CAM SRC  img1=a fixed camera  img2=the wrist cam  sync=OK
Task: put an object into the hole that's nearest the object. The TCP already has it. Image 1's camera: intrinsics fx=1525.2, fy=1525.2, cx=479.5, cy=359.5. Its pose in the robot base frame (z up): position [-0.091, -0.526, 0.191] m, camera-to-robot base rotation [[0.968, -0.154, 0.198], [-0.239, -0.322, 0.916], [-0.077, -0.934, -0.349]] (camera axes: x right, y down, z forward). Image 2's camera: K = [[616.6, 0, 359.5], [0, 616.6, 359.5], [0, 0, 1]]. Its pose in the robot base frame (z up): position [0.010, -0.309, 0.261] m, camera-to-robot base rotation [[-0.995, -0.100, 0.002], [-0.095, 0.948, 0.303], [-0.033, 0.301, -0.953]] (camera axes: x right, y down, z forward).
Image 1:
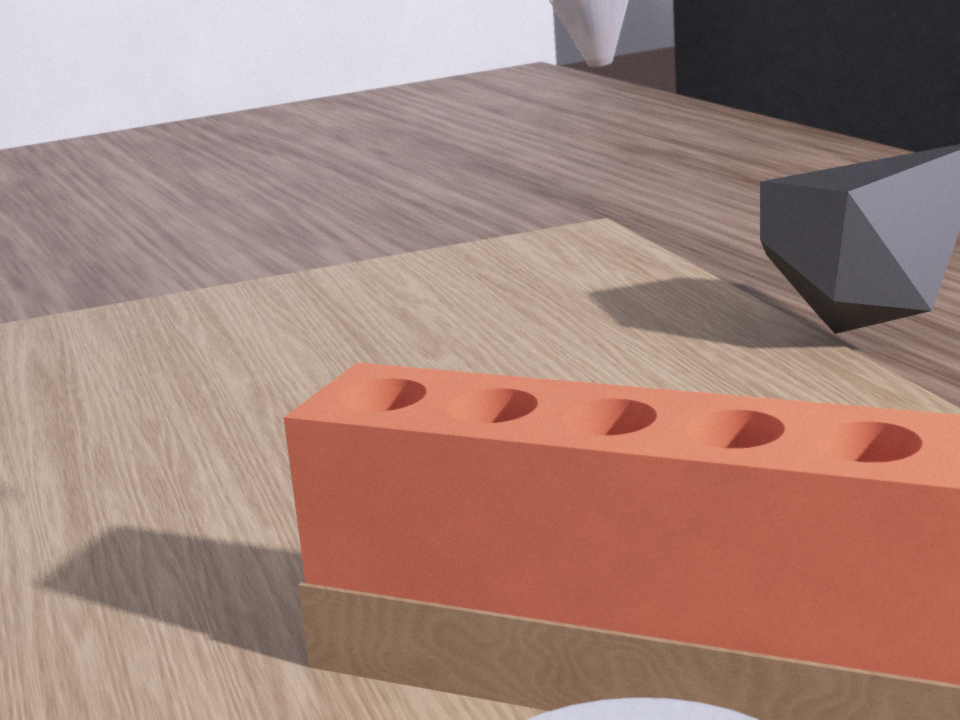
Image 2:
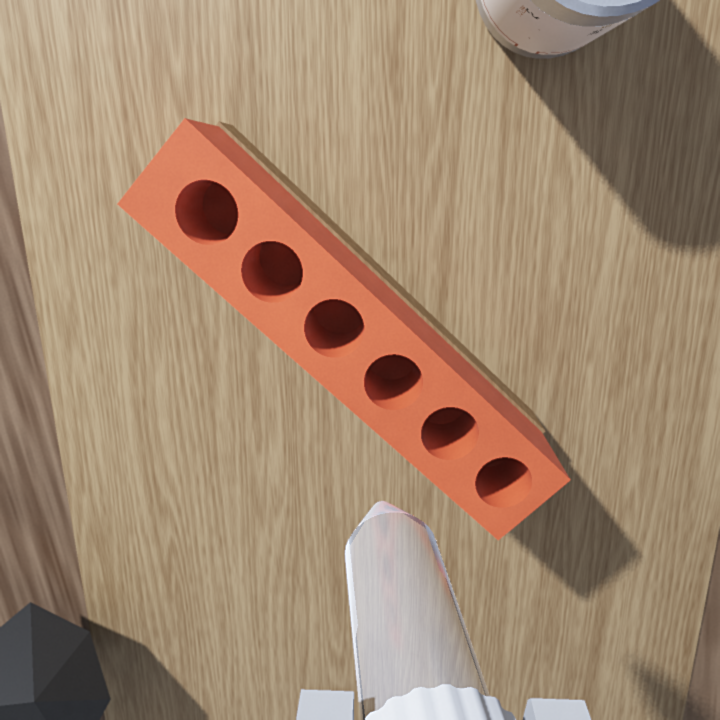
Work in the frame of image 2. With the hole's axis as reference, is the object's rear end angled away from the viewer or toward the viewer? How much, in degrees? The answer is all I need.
1° toward
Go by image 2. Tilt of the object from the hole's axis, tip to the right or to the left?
left
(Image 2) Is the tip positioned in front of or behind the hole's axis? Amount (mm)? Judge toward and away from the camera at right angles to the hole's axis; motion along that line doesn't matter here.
4 mm behind
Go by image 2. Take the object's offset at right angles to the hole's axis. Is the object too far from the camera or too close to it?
Too far from the camera, by 4 mm.
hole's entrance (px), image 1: (609, 416)
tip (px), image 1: (600, 63)
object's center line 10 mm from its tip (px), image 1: (593, 13)
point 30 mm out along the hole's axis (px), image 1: (602, 281)
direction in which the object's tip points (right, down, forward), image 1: [0.18, 0.90, 0.39]
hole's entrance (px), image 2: (393, 382)
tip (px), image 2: (382, 510)
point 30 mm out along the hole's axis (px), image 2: (395, 417)
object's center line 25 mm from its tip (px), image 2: (397, 579)
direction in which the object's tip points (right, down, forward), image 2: [-0.08, -0.29, 0.96]
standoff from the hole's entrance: 74 mm
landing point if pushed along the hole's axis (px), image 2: (381, 394)
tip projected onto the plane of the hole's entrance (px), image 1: (617, 406)
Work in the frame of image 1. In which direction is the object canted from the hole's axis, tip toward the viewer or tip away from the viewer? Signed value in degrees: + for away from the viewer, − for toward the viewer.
3
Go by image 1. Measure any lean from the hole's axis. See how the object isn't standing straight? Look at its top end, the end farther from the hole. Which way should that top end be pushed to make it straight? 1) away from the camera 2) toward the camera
1
